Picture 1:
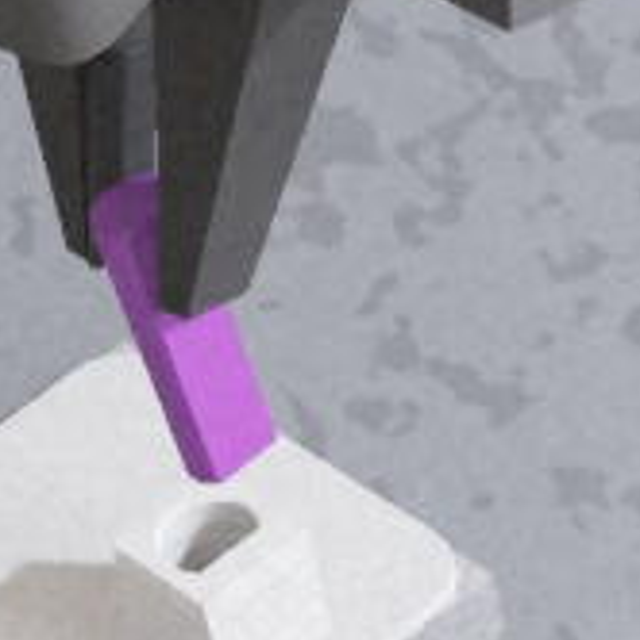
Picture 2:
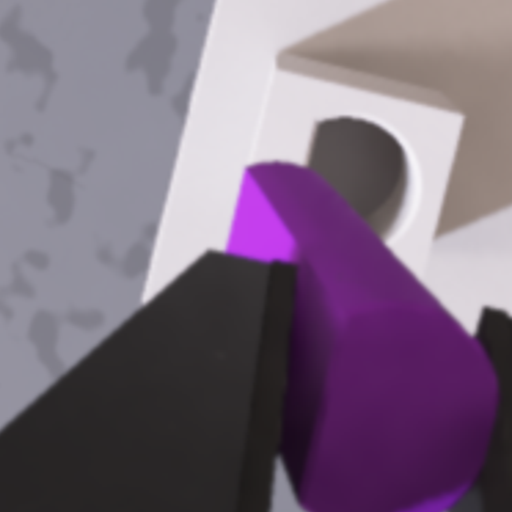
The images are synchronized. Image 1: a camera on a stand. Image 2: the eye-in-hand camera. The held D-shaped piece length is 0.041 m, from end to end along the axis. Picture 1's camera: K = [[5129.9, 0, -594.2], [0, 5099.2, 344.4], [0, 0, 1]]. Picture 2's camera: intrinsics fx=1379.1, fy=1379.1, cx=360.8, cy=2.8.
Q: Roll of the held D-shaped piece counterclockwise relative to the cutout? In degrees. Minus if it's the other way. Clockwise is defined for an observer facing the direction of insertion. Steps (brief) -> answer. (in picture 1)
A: Across its leading end, its midline runs from (197, 483) to (267, 426)
Matched to the cutout, that would run from (196, 482) to (267, 427)
So it's rolled about 1° counterclockwise
Final answer: +1

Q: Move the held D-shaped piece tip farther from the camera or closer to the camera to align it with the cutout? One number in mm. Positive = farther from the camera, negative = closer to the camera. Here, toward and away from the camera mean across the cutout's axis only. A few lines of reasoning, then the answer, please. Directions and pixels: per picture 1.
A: Leading end at (232, 454), cutout at (208, 534)
Gap along the axis ≈ 16.8 mm
Pushed straight in, it lands at (254, 546)
Its miss has a component of 21.6 px closer to the camera
Scale that way ≈ 5.48 px/mm
Offset = 21.6 / 5.48 = 3.9 mm
Final answer: +3.9

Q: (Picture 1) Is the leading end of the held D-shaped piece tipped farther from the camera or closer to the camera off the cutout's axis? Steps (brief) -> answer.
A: If it were straight, the held D-shaped piece would be seen about 46° from end-on
It's seen about 53° from end-on
Its rear end leans 53 - 46 = 7° farther from the camera, so its leading end points closer to the camera
Final answer: closer
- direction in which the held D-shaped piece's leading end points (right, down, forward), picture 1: [0.37, 0.76, 0.53]
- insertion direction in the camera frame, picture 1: [0.27, 0.72, 0.64]
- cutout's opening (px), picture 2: (345, 187)
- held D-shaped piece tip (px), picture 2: (272, 235)
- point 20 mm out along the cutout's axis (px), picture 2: (356, 234)
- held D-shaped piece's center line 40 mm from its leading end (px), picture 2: (382, 414)
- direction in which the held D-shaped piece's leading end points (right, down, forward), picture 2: [-0.21, -0.07, 0.98]
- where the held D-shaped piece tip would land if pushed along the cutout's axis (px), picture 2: (274, 195)
